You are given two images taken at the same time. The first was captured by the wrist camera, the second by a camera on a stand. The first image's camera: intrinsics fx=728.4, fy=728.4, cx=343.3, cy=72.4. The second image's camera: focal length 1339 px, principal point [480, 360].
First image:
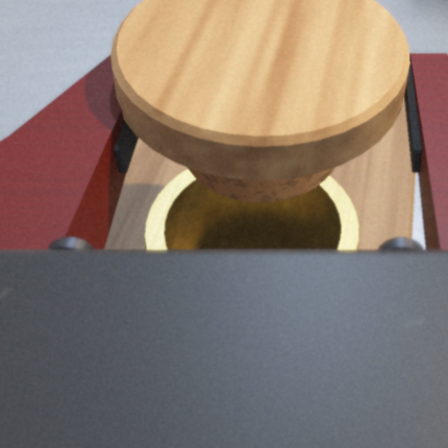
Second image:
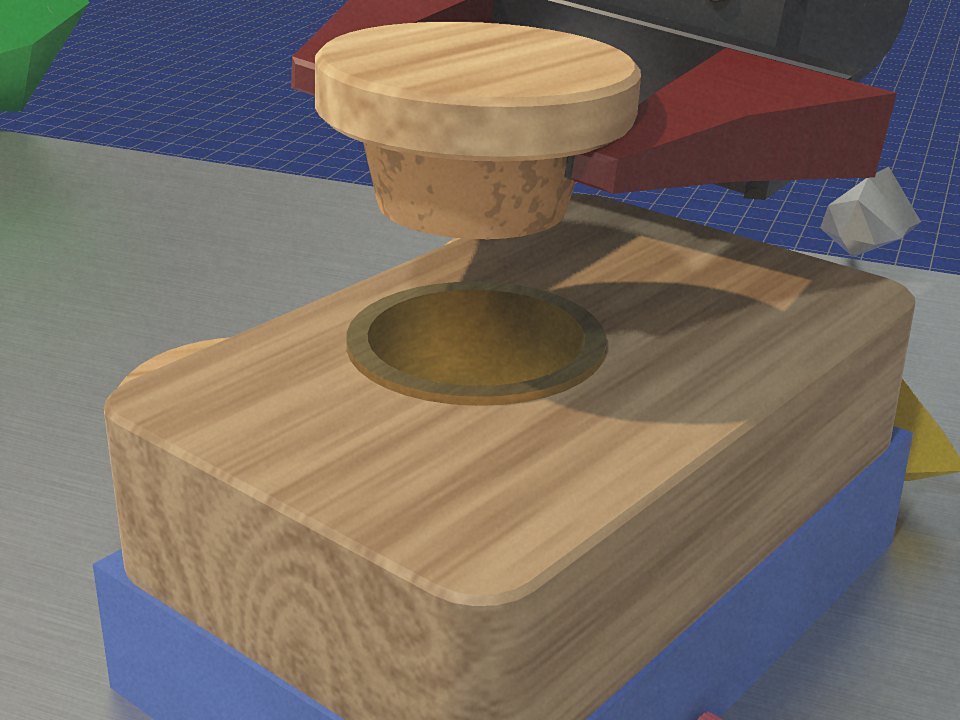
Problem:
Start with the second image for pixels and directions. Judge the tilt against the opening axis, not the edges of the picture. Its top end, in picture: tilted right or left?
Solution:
right
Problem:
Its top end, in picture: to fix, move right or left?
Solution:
left
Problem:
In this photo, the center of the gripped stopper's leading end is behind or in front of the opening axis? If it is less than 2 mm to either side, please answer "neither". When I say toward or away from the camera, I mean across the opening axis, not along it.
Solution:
neither
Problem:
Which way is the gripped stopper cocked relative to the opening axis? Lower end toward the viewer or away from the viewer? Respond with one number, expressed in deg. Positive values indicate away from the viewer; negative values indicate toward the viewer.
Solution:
-1
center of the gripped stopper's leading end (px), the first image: [262, 141]
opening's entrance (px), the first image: [254, 223]
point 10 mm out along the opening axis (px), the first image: [255, 188]
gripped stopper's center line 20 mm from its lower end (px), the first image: [263, 53]
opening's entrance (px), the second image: [476, 334]
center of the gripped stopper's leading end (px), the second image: [471, 205]
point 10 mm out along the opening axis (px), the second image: [477, 277]
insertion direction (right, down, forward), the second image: [-0.02, 0.89, 0.46]
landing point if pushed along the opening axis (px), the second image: [470, 333]
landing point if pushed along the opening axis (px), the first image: [259, 223]
